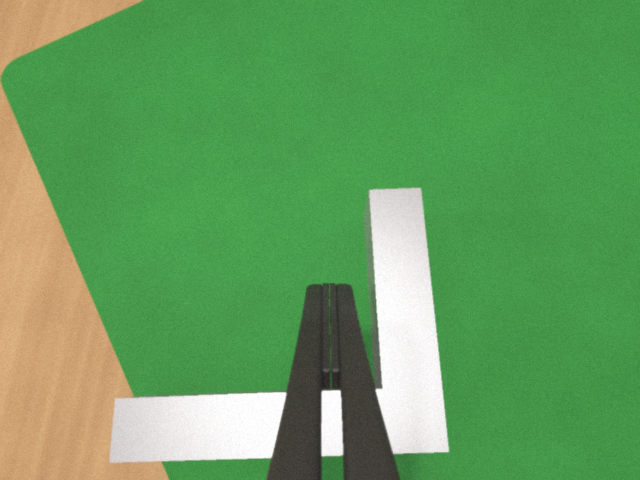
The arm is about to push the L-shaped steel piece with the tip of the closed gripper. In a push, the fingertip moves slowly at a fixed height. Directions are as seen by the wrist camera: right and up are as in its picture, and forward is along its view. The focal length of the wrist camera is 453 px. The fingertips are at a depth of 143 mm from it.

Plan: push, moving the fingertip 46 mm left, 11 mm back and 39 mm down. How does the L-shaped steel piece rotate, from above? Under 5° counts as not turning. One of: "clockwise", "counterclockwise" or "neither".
counterclockwise
